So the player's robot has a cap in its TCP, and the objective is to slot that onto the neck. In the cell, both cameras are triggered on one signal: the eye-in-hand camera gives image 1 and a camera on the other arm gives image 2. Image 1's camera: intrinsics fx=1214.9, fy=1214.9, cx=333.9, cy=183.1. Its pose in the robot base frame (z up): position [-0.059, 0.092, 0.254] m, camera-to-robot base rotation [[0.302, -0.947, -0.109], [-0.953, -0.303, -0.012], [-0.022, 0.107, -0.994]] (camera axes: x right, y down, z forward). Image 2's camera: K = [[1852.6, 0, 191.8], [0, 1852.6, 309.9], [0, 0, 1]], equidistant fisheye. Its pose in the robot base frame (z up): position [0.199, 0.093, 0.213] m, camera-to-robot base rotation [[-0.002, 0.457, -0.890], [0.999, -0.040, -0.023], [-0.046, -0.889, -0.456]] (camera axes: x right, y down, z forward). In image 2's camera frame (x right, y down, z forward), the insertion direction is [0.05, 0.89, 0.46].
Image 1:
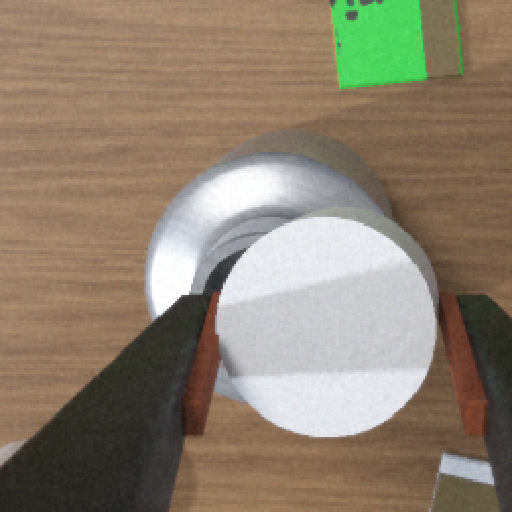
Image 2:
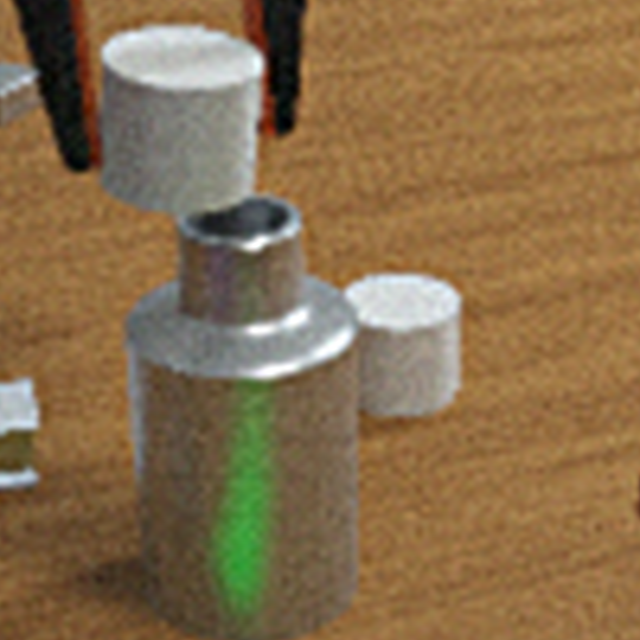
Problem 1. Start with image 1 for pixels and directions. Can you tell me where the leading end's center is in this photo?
[343, 302]
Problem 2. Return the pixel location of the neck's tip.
[263, 307]
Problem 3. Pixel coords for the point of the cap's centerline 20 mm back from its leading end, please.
[327, 324]
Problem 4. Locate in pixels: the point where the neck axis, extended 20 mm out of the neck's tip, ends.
[251, 338]
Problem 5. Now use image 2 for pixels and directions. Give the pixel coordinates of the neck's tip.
[238, 217]
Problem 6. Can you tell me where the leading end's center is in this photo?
[175, 180]
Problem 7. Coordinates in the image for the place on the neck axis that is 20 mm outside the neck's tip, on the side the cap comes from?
[233, 111]
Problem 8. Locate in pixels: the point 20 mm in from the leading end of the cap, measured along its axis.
[181, 72]
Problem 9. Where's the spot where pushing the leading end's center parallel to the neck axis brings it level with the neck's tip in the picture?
[178, 235]
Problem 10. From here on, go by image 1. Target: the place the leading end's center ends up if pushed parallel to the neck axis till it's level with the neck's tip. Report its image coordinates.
[344, 288]
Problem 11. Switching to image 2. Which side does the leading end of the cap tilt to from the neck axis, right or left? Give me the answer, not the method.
left
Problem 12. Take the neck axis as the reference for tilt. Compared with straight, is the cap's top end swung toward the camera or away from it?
The top end is swung toward the camera.
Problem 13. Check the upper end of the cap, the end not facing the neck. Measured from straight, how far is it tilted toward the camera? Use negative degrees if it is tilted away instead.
3°
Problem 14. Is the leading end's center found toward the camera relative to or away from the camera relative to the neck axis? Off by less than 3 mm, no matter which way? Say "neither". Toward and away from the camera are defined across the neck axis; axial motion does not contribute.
toward
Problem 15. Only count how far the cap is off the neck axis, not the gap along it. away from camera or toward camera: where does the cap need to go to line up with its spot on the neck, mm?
away from camera, 6.3 mm
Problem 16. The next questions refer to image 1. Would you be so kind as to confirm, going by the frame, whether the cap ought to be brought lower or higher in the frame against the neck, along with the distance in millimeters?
Lower, 2.9 mm
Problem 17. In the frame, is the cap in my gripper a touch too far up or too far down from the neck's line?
up
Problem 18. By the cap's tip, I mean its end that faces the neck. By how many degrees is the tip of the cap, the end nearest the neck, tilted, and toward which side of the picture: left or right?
5° to the right
